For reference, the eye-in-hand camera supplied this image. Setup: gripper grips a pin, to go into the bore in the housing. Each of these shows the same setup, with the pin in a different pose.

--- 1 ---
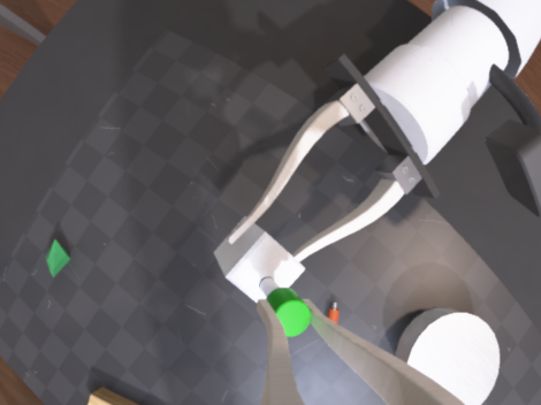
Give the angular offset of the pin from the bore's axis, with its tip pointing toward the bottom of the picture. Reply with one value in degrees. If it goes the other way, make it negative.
0
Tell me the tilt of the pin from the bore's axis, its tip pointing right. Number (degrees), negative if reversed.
0
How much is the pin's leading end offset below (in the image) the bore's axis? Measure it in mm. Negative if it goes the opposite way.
0
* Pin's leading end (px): [267, 285]
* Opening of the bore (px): [267, 284]
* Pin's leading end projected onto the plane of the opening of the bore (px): [267, 284]

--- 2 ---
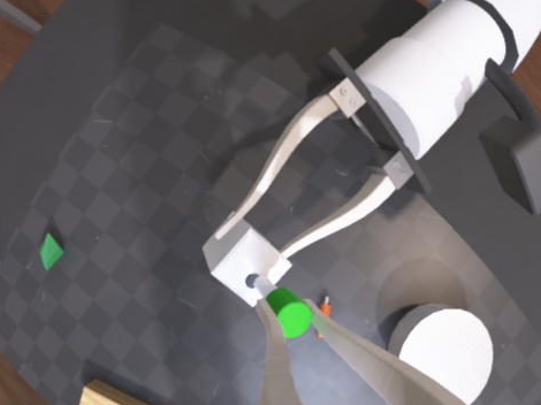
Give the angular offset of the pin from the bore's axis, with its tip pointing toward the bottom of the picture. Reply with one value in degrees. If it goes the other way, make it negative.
-1
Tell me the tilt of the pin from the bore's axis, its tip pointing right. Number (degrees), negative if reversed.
-6
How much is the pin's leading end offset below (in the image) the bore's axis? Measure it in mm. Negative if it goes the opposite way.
0
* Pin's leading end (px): [261, 283]
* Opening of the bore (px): [253, 280]
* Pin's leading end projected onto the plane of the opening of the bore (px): [260, 281]

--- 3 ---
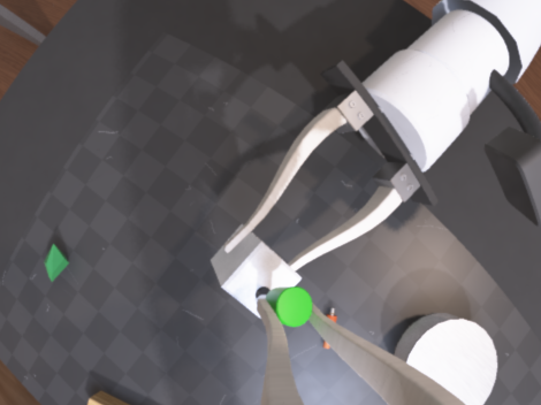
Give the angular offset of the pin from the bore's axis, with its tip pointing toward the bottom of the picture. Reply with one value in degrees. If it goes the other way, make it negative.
20
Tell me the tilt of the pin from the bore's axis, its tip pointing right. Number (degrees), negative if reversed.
-4
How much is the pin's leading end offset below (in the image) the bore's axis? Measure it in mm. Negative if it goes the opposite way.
4
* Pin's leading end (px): [263, 303]
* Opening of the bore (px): [263, 294]
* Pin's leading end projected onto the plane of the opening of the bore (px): [262, 301]

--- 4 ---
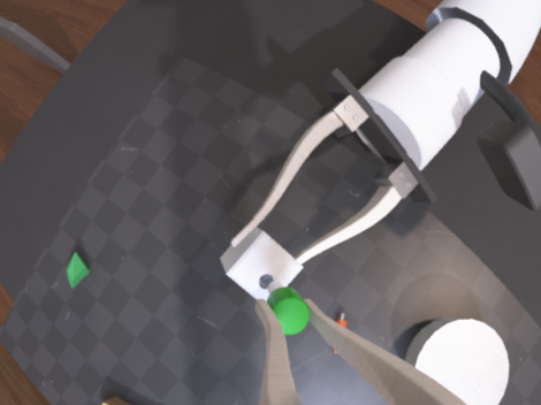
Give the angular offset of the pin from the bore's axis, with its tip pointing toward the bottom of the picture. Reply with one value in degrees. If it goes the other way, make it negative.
-2
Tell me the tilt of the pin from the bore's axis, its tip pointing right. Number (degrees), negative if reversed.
3
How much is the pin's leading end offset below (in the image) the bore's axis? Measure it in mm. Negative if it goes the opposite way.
1
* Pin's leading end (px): [275, 288]
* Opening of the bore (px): [266, 281]
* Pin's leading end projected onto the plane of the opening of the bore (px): [271, 283]

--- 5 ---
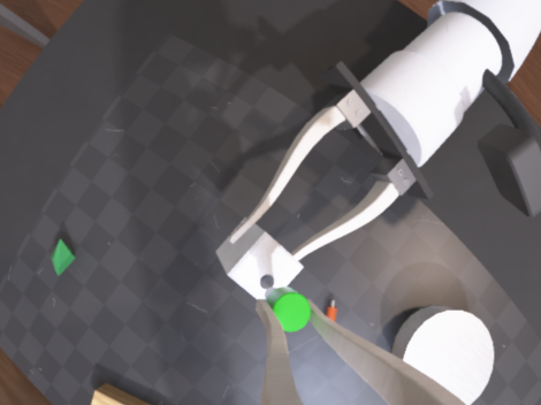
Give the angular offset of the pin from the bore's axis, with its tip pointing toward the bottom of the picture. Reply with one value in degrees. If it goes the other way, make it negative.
11
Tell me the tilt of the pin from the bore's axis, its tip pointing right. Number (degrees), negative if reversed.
5
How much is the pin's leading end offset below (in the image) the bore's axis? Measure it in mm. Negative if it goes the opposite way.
3
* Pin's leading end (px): [272, 295]
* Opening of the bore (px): [267, 282]
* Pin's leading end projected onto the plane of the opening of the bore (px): [266, 287]

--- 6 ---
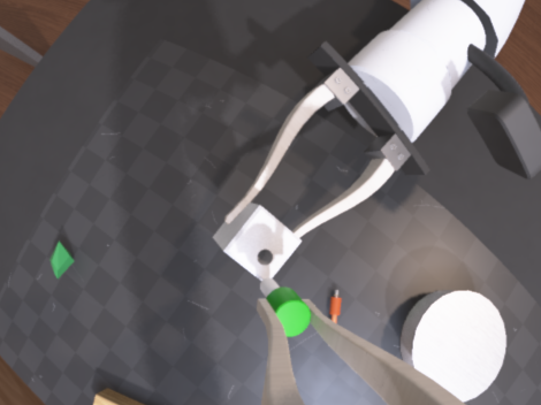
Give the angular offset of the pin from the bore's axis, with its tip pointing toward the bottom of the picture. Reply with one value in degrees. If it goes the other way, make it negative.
-4
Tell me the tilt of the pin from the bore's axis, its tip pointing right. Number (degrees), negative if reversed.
0
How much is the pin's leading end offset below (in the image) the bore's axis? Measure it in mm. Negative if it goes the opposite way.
13
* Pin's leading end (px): [267, 285]
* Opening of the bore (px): [265, 257]
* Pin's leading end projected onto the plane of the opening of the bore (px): [263, 281]

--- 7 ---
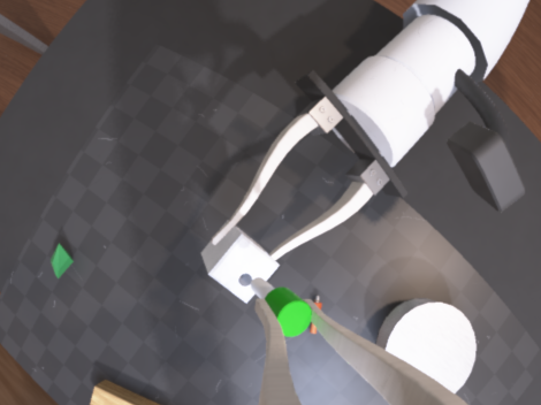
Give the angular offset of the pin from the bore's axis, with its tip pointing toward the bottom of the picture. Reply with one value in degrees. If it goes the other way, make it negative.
-1
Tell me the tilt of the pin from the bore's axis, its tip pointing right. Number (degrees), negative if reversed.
-9
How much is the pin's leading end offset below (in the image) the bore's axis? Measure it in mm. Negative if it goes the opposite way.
-7
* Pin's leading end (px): [257, 284]
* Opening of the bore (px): [245, 279]
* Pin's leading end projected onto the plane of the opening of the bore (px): [246, 267]
